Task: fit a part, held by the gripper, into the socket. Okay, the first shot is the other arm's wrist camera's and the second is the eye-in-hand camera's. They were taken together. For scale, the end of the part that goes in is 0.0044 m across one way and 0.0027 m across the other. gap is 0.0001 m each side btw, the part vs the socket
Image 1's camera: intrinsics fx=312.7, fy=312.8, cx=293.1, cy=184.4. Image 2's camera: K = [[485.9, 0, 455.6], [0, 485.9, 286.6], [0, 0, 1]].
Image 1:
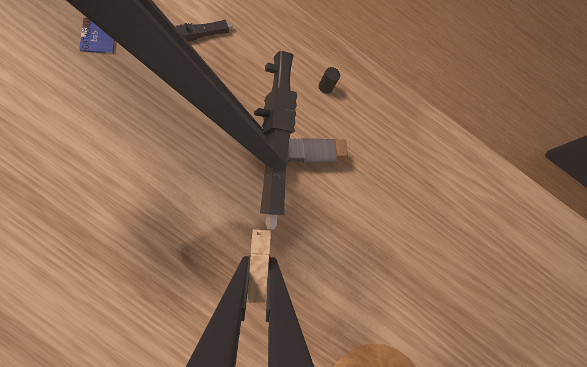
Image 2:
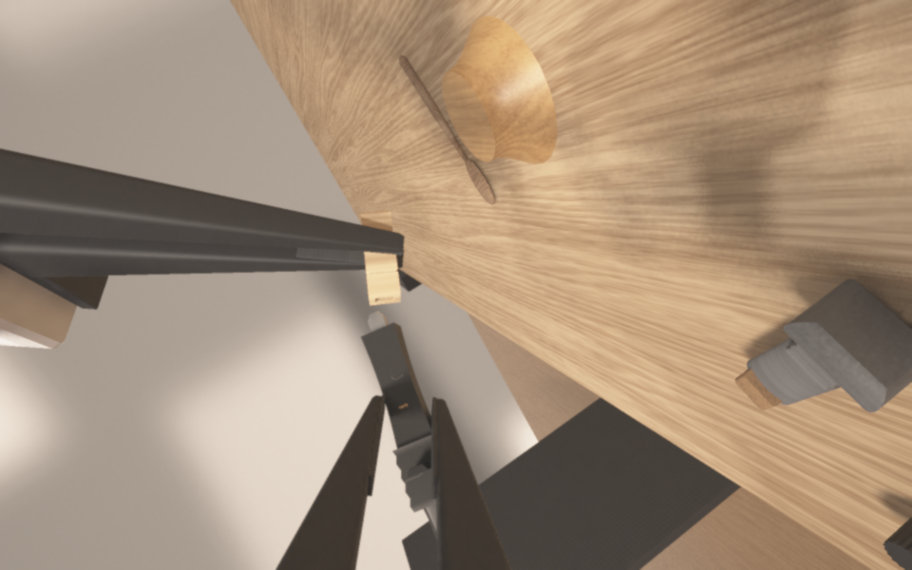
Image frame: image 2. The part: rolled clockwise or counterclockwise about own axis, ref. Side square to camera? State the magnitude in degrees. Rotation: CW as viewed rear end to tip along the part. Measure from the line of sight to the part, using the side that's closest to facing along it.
Can't tell exactly from this view: probably between 1 degree counterclockwise and 30 degrees counterclockwise. I'd look again from closer, or from another side.
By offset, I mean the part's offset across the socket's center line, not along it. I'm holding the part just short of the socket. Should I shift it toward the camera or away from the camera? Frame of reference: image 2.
I should shift it toward the camera.
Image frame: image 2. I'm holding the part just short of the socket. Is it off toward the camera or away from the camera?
It's off away from the camera.
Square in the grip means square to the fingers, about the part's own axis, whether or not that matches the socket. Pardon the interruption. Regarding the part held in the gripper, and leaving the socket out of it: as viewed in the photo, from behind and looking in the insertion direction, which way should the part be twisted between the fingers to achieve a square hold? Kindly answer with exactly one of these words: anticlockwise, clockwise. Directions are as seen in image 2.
clockwise
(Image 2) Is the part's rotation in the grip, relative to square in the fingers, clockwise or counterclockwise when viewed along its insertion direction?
Counterclockwise
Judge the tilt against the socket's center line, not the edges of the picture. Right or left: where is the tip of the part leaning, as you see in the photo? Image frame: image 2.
left
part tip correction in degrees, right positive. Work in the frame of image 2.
12
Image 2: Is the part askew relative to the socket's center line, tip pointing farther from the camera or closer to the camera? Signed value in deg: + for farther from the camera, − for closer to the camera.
0
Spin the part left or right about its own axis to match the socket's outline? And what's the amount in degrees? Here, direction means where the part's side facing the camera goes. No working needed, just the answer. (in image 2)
Right, 19 degrees
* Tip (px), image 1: (270, 229)
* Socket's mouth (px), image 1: (261, 233)
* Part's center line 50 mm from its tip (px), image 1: (280, 93)
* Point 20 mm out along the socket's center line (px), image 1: (265, 179)
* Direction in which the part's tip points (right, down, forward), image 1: [-0.07, 0.99, -0.09]
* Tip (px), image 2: (374, 313)
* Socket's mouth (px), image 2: (385, 299)
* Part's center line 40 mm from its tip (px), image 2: (424, 460)
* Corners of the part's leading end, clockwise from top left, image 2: (369, 314), (378, 310), (380, 312), (371, 315)
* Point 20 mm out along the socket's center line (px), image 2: (393, 373)
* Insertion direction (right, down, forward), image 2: [-0.15, -0.92, 0.35]
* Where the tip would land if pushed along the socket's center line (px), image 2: (374, 304)
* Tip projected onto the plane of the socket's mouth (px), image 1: (270, 235)
